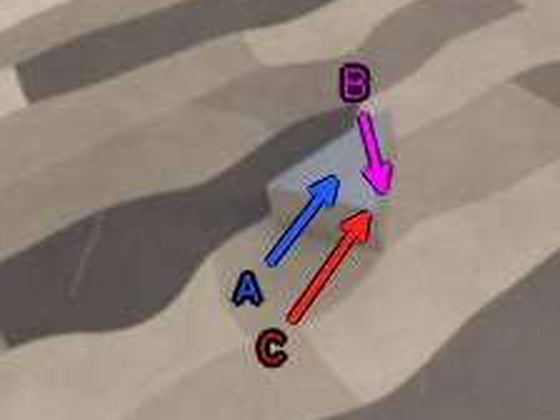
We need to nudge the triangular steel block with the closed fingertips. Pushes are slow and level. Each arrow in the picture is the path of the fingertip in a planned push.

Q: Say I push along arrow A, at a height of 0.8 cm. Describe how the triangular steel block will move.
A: It slides, and turns clockwise by about 35° (seen from above).
